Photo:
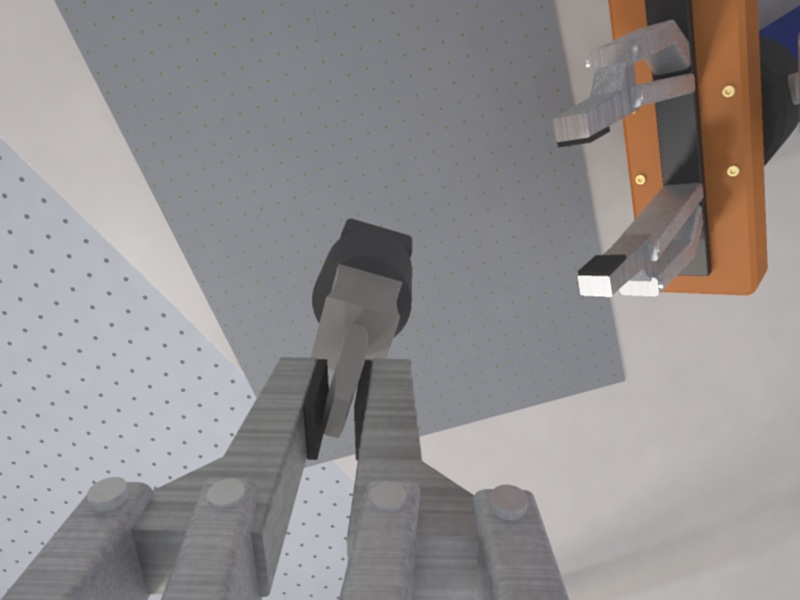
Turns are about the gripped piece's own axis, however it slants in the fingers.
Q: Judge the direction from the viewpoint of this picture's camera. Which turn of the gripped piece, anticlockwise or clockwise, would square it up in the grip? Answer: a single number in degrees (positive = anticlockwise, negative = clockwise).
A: 16

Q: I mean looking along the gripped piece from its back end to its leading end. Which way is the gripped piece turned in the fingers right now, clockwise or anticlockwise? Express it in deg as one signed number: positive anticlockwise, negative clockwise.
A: -16

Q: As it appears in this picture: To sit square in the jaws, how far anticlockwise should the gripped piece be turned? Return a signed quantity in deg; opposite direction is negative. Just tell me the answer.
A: 16
